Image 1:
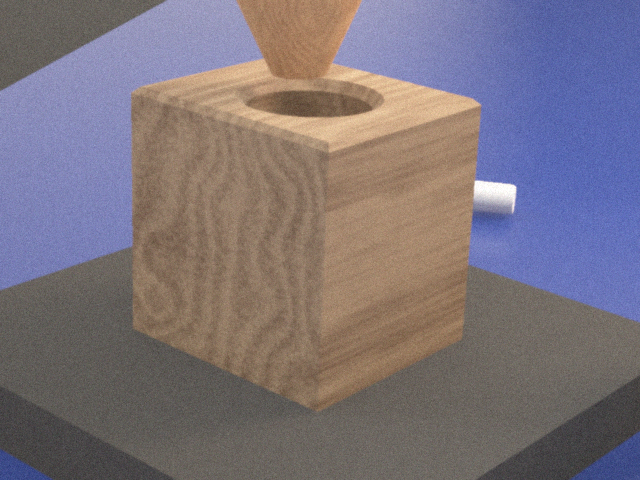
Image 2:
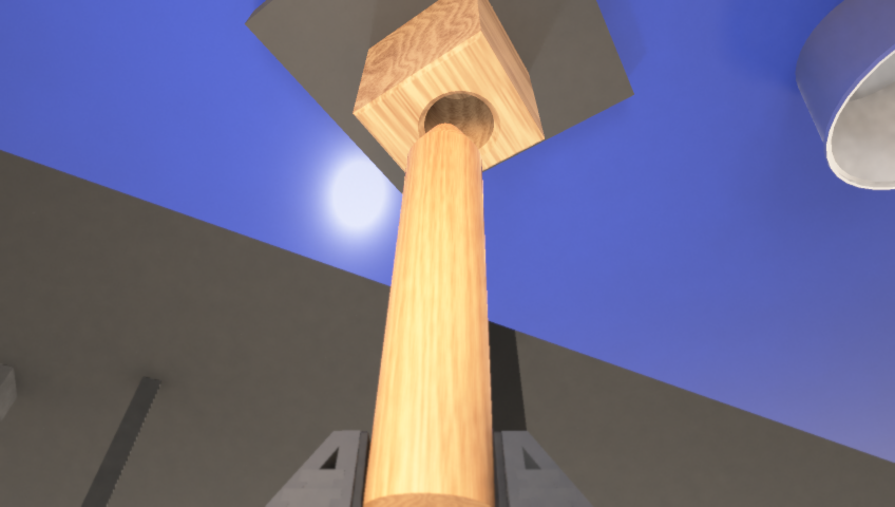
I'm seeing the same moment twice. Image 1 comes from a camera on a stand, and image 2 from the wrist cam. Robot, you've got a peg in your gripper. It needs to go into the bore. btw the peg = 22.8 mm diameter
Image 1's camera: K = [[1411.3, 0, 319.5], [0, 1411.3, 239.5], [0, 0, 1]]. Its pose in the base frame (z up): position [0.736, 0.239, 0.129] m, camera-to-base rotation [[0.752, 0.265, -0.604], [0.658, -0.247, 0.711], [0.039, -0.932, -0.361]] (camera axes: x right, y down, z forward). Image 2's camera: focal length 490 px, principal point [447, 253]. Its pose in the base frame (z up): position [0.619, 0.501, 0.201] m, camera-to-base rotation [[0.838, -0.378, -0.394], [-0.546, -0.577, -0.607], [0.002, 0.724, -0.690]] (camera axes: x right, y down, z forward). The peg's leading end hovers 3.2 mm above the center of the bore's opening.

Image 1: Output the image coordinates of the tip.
[299, 72]

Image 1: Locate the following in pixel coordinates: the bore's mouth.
[309, 96]

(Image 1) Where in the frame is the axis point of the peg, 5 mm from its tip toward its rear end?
[299, 45]

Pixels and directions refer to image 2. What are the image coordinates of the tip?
[445, 136]

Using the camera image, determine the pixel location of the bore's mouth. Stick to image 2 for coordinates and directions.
[459, 129]

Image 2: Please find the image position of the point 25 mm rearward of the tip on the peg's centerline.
[443, 187]

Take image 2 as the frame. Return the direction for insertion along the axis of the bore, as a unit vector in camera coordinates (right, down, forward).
[0.00, -0.72, 0.69]

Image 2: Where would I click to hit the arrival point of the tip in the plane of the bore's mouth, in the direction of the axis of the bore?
[445, 131]

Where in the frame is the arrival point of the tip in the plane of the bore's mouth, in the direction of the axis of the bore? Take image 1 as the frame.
[298, 90]

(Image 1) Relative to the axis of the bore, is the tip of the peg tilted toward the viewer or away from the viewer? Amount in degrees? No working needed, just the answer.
1° toward

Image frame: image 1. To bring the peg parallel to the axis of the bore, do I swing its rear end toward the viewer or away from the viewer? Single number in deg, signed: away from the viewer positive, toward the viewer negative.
-1

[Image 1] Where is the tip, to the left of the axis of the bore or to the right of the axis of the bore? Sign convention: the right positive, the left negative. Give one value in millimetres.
-2.0

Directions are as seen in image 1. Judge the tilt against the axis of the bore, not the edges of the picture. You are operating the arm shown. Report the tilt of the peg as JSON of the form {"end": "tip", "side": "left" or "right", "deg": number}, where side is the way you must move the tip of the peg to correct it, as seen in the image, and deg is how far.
{"end": "tip", "side": "left", "deg": 2}

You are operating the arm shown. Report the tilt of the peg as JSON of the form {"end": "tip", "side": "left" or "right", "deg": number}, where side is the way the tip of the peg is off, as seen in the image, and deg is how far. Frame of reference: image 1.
{"end": "tip", "side": "right", "deg": 2}

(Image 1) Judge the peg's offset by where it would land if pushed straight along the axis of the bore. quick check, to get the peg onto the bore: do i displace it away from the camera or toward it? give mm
toward the camera, 4.0 mm

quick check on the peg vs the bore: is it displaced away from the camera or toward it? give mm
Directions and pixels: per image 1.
away from the camera, 4.0 mm

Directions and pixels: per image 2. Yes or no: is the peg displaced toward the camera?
No
